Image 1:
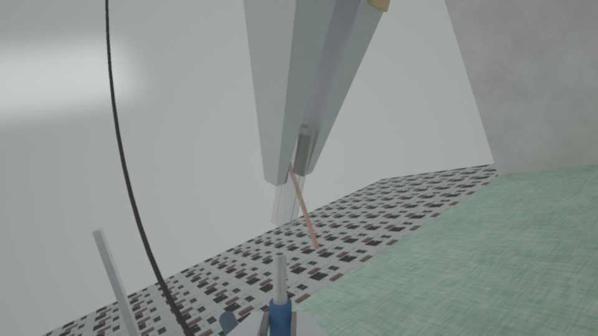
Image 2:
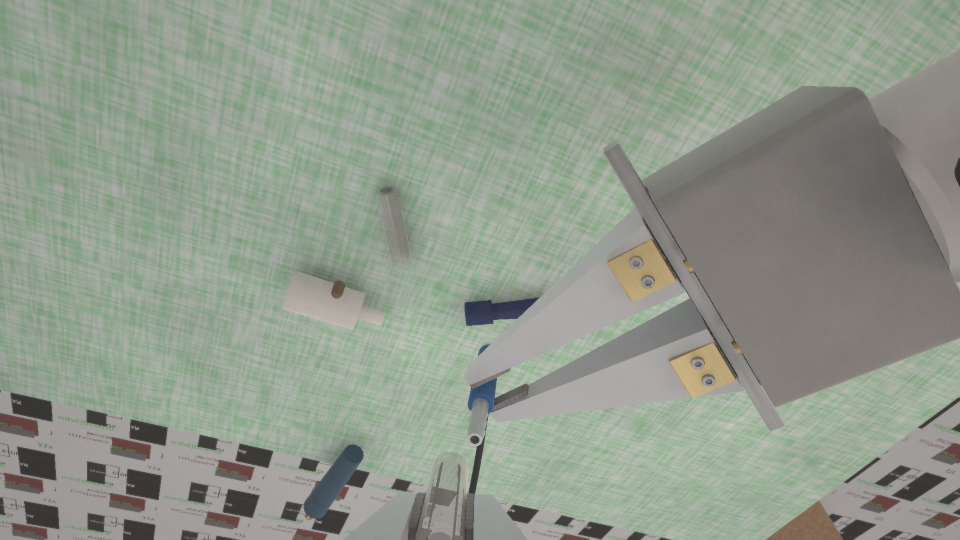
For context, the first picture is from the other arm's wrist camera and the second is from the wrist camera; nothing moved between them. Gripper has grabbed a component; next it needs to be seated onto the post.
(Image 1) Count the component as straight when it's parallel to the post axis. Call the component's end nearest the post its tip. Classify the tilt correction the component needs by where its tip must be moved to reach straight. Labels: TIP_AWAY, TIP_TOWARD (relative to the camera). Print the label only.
TIP_TOWARD

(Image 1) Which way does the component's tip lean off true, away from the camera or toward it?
Away

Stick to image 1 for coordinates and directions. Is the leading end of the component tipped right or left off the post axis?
left

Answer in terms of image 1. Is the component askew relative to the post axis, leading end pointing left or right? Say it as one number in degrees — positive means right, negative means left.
-9

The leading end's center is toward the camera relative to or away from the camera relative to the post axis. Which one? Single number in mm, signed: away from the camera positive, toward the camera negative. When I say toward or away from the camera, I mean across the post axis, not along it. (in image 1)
8

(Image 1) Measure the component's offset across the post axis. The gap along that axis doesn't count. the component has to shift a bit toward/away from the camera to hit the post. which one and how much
toward, 8 mm

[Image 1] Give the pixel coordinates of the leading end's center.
[283, 221]

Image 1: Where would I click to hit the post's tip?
[279, 254]

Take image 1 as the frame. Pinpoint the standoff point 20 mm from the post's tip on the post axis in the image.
[279, 212]

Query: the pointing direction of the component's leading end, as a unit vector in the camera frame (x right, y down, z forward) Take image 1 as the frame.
[-0.17, 0.92, 0.34]

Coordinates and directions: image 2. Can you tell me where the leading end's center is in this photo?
[450, 469]

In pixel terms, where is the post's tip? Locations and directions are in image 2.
[474, 439]

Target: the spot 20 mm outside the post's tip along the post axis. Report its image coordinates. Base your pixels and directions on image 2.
[468, 476]

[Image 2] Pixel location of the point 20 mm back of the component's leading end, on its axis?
[446, 495]

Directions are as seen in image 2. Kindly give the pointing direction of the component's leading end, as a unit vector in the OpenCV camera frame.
[0.00, -0.01, 1.00]

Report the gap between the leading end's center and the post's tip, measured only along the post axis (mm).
13

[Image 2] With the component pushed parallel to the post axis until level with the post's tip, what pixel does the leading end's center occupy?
[455, 446]

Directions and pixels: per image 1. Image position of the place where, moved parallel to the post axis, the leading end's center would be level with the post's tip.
[283, 247]
